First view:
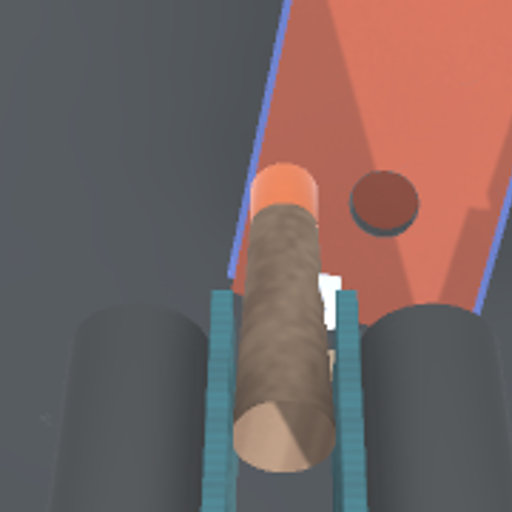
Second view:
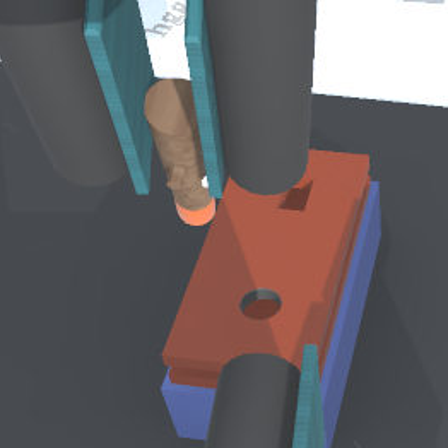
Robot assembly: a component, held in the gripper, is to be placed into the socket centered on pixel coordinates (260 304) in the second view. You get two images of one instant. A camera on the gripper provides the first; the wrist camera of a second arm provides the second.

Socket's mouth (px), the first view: [384, 204]
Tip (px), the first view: [283, 188]
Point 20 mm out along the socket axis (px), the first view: [370, 266]
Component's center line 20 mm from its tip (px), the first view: [283, 335]
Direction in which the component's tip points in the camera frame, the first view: [0.00, -0.72, 0.70]
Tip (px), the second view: [196, 208]
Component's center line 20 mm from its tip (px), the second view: [184, 149]
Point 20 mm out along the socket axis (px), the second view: [244, 220]
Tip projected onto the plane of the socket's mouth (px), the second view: [214, 279]
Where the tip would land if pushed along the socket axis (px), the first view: [303, 142]
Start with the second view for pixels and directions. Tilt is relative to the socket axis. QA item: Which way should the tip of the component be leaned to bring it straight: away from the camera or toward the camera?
The tip should be leaned 22.9° toward the camera.
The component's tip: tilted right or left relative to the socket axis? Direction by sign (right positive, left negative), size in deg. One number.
-1.8
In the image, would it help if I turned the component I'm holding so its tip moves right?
Yes
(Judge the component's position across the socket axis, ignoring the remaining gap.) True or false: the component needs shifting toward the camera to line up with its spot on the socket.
True
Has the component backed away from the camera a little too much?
Yes
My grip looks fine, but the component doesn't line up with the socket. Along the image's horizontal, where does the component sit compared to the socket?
To the left of it.
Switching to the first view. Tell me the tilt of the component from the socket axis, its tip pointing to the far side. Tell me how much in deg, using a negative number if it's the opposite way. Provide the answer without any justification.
-19.5
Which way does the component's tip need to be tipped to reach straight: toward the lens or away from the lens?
Away from the lens, by 19.5°.
